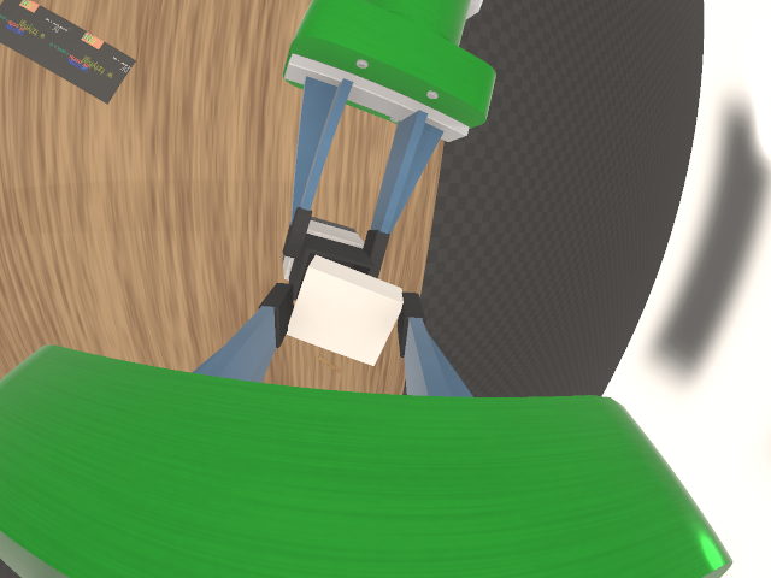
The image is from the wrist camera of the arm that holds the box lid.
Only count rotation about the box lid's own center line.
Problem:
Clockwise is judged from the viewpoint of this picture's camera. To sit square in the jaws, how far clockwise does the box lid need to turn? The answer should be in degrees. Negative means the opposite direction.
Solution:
-18

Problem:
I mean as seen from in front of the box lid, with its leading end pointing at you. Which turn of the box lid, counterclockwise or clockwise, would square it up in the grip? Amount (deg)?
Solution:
18° clockwise

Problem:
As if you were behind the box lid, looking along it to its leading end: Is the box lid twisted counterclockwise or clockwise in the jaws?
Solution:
clockwise
